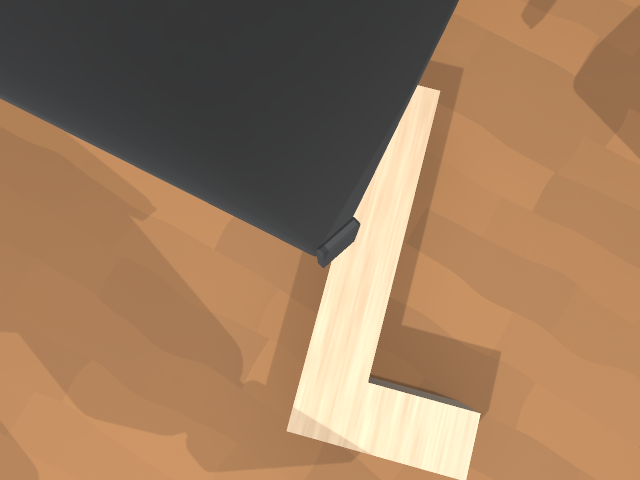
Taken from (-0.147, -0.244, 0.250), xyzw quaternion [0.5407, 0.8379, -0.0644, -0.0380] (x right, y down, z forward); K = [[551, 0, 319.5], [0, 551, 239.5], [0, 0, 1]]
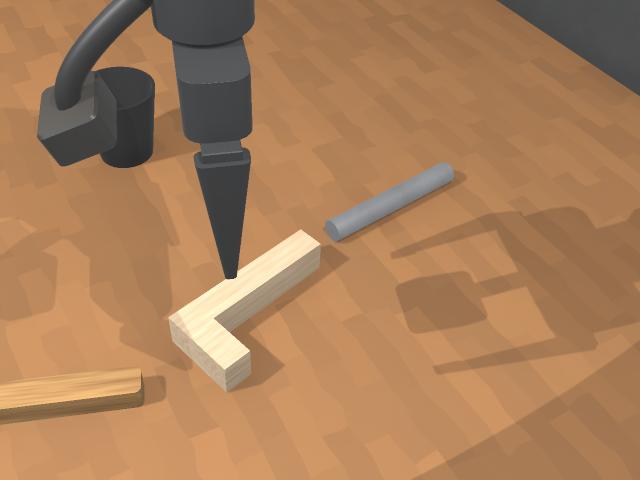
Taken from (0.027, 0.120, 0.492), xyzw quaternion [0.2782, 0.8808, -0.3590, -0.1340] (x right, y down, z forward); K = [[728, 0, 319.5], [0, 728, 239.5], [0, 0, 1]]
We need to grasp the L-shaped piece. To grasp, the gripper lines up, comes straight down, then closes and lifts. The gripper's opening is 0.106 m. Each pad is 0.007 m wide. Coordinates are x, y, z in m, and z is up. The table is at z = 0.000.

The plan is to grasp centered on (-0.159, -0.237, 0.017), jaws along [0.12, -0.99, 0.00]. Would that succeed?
Yes
